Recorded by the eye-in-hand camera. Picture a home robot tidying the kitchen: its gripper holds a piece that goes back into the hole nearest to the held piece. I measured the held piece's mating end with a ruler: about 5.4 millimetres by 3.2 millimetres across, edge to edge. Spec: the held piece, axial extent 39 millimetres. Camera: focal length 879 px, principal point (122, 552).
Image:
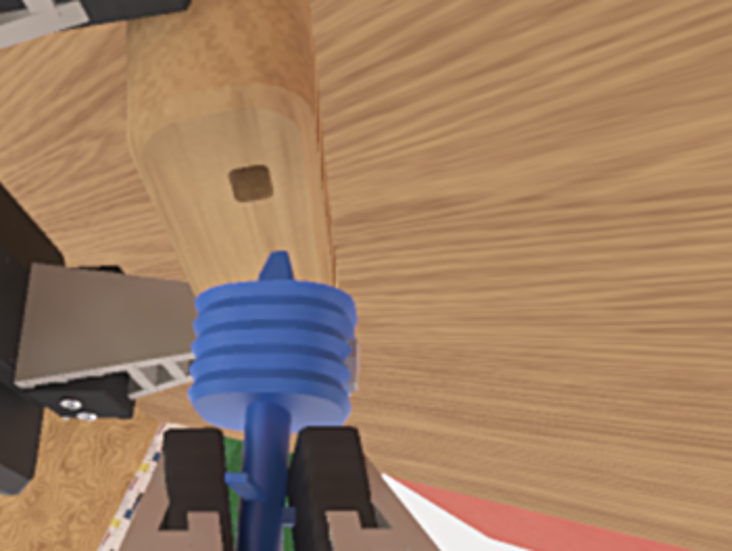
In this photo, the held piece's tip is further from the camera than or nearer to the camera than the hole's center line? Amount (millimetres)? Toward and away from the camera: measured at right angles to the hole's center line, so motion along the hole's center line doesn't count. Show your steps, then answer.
Tip at (280, 257), hole at (251, 184)
Gap along the axis ≈ 9.4 mm
Pushed straight in, it lands at (276, 166)
Its miss has a component of 14.8 px nearer to the camera
Scale that way ≈ 5.88 px/mm
Offset = 14.8 / 5.88 = 2.5 mm
Final answer: 2.5 mm nearer
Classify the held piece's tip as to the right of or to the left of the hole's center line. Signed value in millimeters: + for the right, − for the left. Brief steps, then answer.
Tip at (280, 257), hole at (251, 184)
Gap along the axis ≈ 9.4 mm
Pushed straight in, it lands at (276, 166)
Its miss has a component of 26.2 px to the right
Scale that way ≈ 10.35 px/mm
Offset = 26.2 / 10.35 = 2.5 mm
Final answer: 2.5
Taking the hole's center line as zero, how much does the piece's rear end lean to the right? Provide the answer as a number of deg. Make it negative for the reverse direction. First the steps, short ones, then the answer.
Tip at (280, 257)
20 mm back along its center line: (265, 464)
If it were straight, that would be at (290, 461)
The difference has a component of 25.0 px to the left
At about 11.04 px/mm, that's 25.0 / 11.04 = 2.3 mm
Its rear end leans asin(2.3 / 20) = 7° that way, so its tip points to the right
Final answer: -7
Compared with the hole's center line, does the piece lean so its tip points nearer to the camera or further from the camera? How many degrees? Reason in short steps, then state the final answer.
If it were straight, the piece would be seen about 62° from end-on
It's seen about 66° from end-on
Its rear end leans 66 - 62 = 4° further from the camera, so its tip points nearer to the camera
Final answer: 4° nearer
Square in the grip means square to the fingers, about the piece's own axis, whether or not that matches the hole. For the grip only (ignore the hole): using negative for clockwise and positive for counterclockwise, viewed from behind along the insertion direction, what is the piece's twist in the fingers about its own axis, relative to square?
18°
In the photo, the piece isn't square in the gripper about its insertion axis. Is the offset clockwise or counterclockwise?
Counterclockwise
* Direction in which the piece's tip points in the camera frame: [0.09, -0.99, 0.09]
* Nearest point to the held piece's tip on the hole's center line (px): (254, 272)
